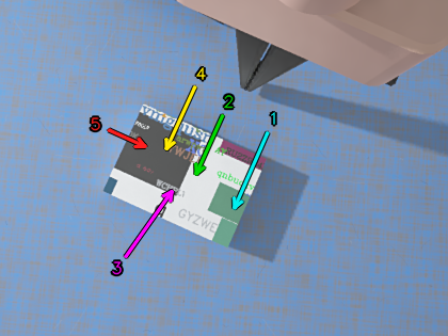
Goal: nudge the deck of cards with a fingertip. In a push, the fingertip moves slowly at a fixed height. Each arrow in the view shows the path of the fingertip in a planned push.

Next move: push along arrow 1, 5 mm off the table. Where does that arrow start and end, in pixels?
From (267, 133) to (234, 207)

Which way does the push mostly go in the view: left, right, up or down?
down

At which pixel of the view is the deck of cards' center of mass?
(184, 175)

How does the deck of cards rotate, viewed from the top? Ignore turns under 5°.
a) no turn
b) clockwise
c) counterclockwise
b
